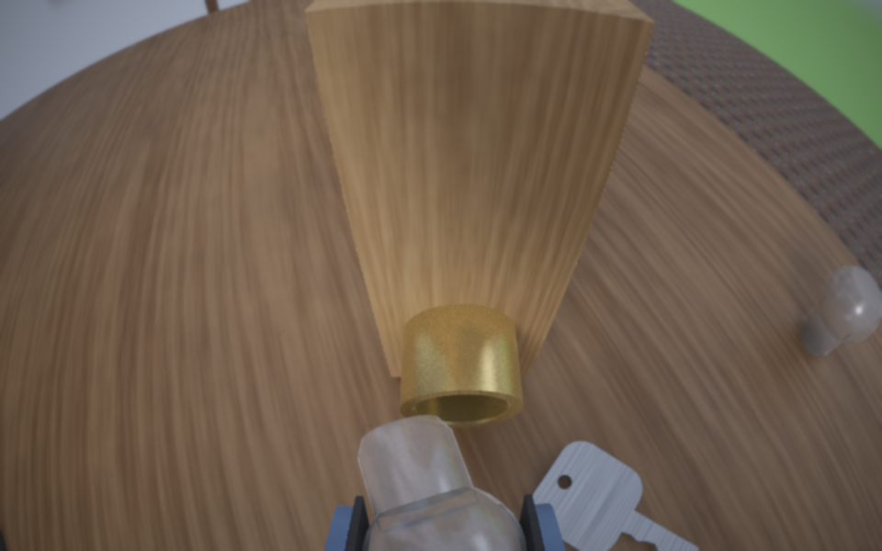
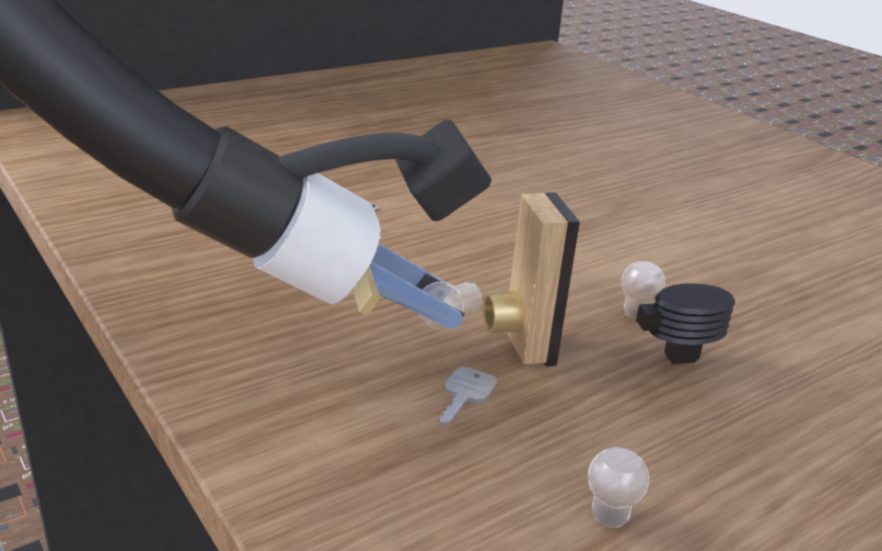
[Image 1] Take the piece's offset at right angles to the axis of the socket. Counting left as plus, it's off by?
11.7 mm
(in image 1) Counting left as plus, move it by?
-11.7 mm
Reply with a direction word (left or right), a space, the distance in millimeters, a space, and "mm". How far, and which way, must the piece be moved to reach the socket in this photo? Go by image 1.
right 11.7 mm
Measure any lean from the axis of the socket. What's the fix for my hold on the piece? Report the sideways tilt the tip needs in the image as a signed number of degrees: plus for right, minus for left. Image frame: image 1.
18°
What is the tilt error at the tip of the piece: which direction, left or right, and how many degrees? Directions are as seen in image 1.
Left, 18°
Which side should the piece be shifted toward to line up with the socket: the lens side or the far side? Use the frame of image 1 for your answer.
the far side
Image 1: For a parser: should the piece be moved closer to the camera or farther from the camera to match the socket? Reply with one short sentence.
It should be moved farther from the camera.
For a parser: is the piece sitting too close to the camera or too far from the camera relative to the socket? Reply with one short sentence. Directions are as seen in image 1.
It is too close to the camera.
